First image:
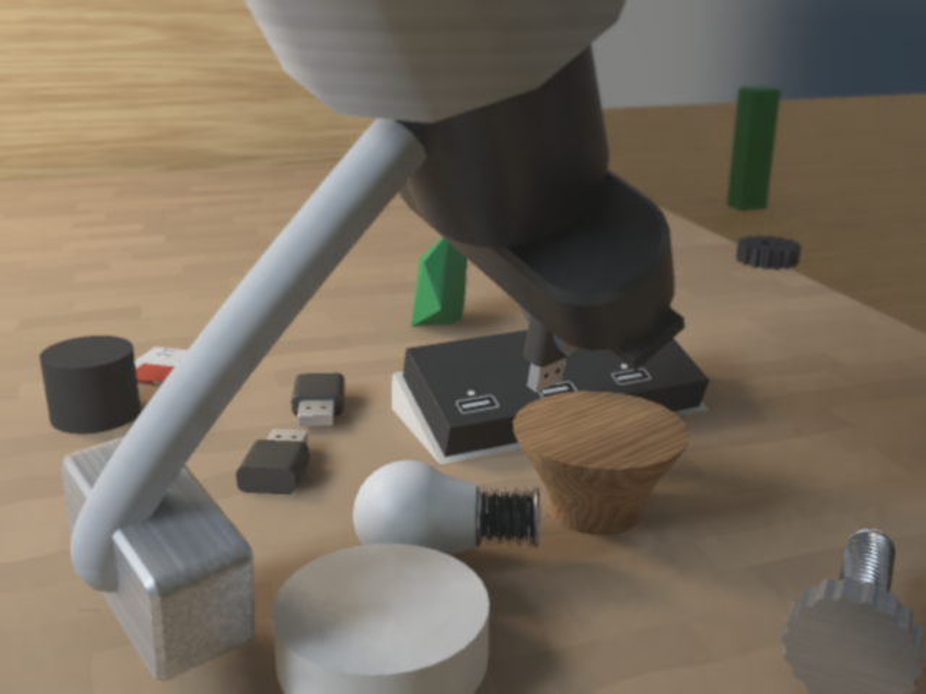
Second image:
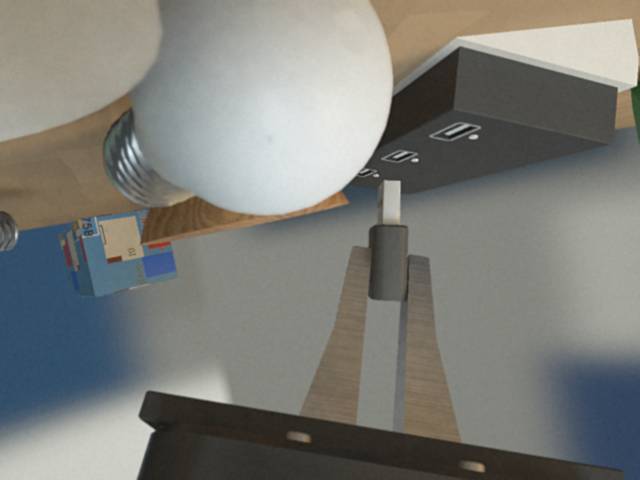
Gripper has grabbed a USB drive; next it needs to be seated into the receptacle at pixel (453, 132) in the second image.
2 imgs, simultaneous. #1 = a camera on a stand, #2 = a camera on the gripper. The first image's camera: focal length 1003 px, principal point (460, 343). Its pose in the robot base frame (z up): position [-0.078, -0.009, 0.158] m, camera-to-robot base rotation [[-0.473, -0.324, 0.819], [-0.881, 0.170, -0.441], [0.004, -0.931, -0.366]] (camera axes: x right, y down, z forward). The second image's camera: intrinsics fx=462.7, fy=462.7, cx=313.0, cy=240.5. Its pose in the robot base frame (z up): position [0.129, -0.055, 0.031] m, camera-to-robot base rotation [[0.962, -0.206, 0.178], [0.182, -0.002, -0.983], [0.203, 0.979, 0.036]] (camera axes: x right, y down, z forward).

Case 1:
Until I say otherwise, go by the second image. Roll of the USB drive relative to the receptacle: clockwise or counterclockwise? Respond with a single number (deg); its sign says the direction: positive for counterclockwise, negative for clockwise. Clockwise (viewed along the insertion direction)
16
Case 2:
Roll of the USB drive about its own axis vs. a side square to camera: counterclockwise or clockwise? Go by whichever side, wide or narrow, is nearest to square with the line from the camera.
Clockwise
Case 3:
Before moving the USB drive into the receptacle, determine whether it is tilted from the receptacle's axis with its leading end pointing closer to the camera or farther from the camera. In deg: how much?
Closer, 2°
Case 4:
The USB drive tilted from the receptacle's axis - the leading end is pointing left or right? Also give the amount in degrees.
Left, 4°
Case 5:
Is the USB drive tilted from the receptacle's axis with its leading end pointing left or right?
Left
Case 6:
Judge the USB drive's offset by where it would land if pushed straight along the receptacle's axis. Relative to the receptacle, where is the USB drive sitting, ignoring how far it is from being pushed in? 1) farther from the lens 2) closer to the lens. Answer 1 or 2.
1
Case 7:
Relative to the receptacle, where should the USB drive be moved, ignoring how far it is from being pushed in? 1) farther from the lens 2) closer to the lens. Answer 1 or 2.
2
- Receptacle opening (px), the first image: (477, 404)
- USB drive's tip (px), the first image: (544, 383)
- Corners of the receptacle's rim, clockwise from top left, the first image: (457, 402), (491, 396), (497, 406), (462, 412)
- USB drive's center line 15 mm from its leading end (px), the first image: (551, 346)
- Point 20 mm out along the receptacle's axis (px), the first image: (486, 358)
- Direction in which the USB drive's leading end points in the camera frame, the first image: [-0.10, 0.82, 0.57]
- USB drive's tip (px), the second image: (389, 183)
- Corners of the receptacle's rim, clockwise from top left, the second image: (431, 136), (459, 123), (478, 127), (448, 140)
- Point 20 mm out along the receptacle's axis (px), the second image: (445, 214)
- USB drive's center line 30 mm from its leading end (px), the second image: (385, 292)
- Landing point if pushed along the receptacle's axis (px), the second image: (393, 145)
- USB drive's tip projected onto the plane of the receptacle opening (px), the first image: (538, 407)
